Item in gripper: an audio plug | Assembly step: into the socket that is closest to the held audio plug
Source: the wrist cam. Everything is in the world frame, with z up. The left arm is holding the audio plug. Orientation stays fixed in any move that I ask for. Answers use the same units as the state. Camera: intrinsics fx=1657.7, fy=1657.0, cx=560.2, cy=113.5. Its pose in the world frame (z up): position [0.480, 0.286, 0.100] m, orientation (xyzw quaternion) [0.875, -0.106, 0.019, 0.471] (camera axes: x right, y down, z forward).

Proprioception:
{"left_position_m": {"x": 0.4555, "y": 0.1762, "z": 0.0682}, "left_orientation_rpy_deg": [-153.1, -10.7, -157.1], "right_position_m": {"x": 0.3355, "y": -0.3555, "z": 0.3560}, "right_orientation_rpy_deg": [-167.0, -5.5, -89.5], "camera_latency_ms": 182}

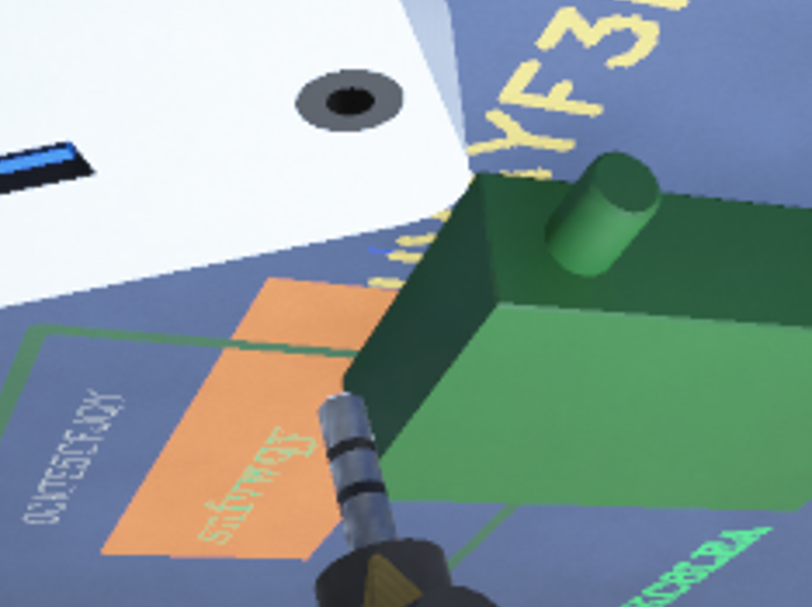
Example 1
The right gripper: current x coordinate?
0.3355
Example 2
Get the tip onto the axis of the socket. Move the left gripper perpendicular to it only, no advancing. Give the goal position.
{"x": 0.4572, "y": 0.1726, "z": 0.0682}
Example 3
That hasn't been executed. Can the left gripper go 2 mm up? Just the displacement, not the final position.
{"x": 0.0000, "y": 0.0000, "z": 0.0020}
